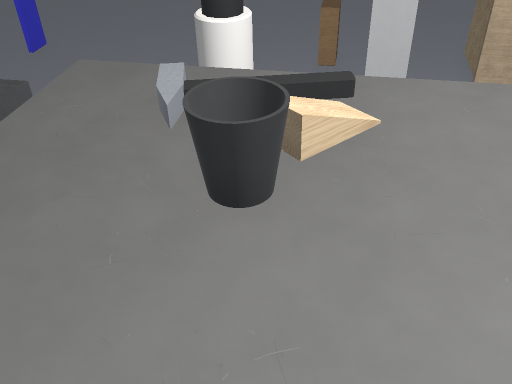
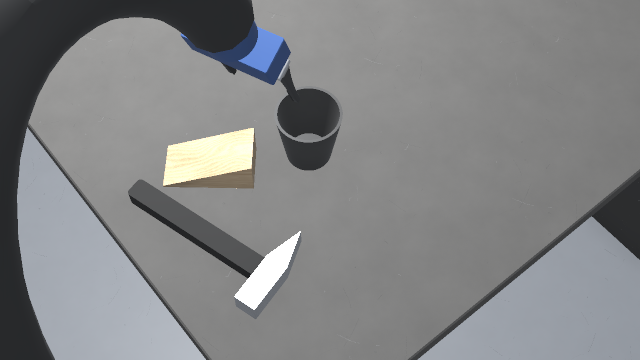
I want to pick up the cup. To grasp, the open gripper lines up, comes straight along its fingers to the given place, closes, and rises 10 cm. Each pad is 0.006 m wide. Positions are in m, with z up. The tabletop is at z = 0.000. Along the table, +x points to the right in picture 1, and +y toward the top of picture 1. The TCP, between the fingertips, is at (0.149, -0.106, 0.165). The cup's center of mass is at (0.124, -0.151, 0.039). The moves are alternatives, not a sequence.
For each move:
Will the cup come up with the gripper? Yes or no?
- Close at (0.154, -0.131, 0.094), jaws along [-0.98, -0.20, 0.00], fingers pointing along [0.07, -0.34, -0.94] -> No
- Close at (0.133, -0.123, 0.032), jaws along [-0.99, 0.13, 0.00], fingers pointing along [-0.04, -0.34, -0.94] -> No
